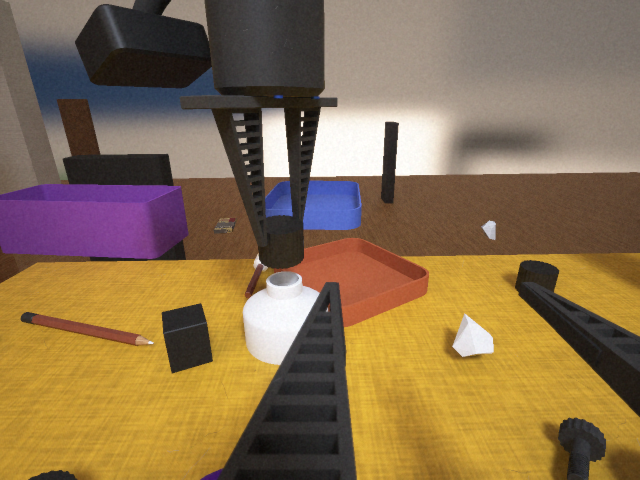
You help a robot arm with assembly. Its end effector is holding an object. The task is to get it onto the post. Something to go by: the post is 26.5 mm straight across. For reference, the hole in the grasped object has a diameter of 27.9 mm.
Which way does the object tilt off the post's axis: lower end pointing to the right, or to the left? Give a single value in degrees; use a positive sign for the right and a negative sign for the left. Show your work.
Lower end at [281, 257]
20 mm back along its center line: [280, 231]
If it were straight, that would be at [280, 230]
The difference has a component of 0.3 px to the right
At about 1.46 px/mm, that's 0.3 / 1.46 = 0.2 mm
Its tail end leans asin(0.2 / 20) = 1° that way, so its lower end points to the left
So: -1

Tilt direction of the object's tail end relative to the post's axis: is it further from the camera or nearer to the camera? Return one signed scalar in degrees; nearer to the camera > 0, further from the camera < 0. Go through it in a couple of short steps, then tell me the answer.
If it were straight, the object would be seen about 66° from end-on
It's seen about 60° from end-on
Its tail end leans 66 - 60 = 6° nearer to the camera, so its lower end points further from the camera
So: +6
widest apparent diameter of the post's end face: 34 px
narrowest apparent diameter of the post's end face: 16 px
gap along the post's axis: 18.9 mm
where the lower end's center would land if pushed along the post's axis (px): [282, 280]
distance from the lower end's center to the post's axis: 2.7 mm
